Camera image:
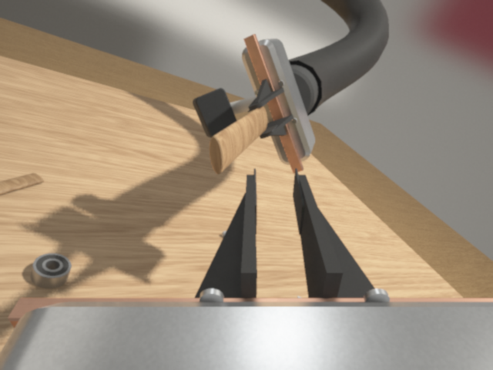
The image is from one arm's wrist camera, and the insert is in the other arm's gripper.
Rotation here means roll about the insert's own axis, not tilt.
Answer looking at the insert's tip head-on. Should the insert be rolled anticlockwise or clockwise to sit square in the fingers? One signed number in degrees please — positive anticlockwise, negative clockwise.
16
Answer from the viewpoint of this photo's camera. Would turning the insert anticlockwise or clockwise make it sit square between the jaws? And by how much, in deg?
Anticlockwise, 16 deg
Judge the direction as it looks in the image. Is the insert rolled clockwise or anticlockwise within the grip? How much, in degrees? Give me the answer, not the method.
Clockwise, 16 deg
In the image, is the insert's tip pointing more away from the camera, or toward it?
Toward
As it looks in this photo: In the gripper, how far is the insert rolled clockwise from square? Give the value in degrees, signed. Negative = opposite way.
16
